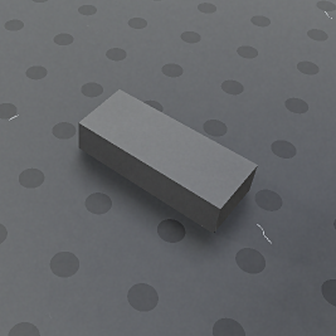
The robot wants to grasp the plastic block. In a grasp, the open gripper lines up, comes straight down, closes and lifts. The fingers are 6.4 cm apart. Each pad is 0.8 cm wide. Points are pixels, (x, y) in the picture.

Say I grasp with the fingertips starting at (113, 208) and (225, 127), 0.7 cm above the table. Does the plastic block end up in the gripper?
Yes
